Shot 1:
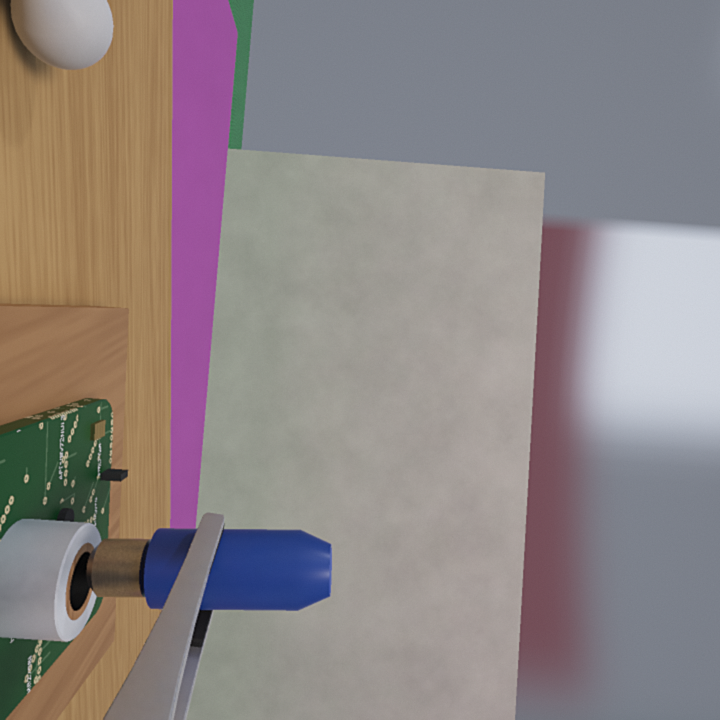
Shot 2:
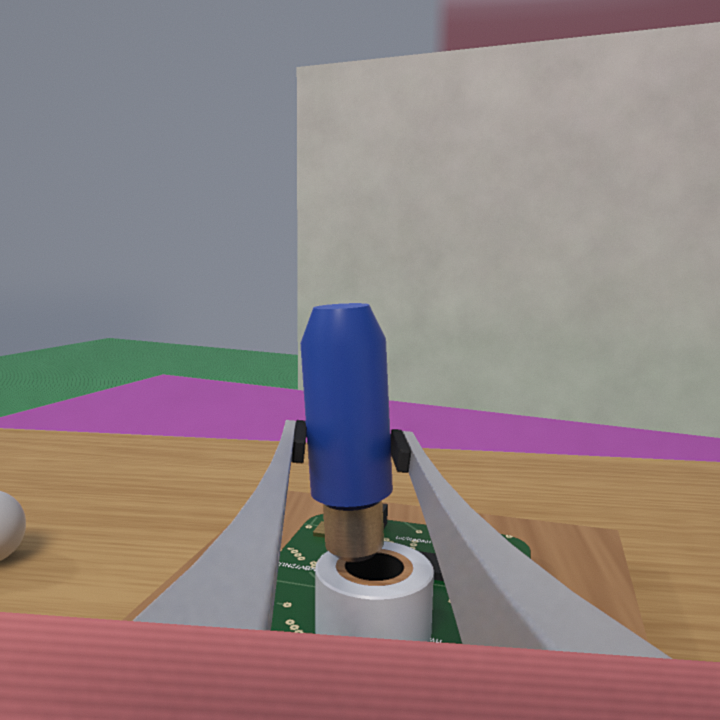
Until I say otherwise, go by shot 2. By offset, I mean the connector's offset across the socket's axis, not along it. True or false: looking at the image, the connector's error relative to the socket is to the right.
False
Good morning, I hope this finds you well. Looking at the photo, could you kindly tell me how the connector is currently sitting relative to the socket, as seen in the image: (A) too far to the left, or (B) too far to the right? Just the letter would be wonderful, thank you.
A
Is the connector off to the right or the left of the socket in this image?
The left
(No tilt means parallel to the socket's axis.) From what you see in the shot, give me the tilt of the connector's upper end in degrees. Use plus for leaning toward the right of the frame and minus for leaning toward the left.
-4°
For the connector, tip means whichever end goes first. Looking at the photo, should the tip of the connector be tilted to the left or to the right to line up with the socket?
To the left.
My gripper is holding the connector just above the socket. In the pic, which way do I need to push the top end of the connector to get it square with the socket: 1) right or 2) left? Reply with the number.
1
